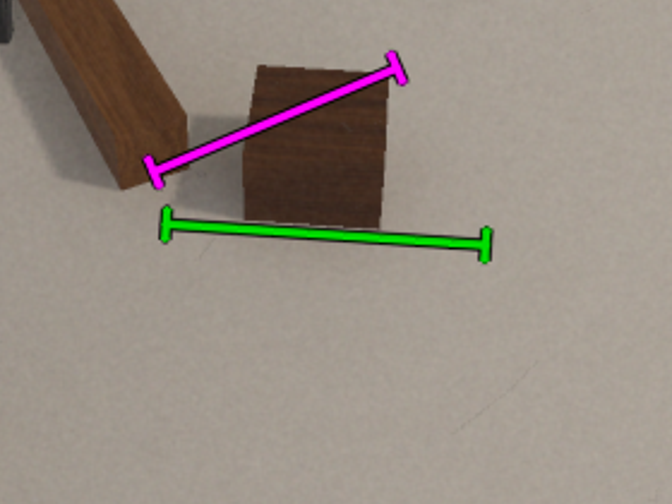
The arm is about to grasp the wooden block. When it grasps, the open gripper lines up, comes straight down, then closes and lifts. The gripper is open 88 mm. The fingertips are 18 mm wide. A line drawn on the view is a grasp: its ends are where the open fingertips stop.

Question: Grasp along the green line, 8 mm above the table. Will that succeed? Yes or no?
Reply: No
